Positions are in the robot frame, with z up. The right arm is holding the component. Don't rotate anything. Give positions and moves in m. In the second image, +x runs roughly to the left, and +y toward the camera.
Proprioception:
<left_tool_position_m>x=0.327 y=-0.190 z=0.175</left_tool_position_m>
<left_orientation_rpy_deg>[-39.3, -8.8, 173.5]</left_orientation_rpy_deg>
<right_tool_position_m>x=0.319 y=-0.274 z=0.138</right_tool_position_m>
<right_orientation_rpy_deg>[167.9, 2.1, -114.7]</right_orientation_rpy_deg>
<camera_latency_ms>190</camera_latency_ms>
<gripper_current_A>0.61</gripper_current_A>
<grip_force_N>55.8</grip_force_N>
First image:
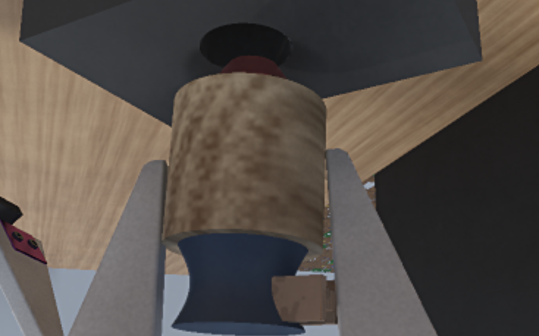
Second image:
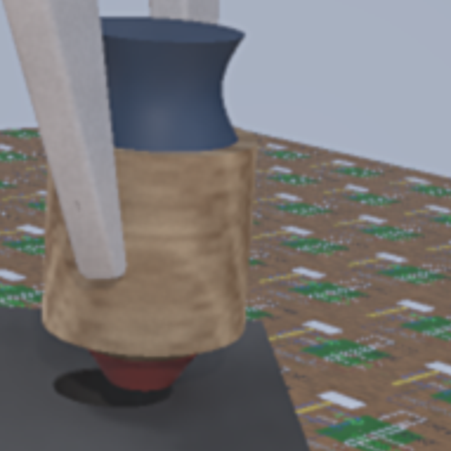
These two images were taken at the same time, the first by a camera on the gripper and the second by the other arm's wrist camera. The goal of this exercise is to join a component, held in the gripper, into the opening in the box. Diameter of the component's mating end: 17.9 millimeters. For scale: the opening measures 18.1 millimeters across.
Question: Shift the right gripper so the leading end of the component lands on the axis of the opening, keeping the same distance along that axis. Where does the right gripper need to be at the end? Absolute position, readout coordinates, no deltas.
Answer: x=0.323 y=-0.275 z=0.138

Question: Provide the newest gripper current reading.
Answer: 0.61 A
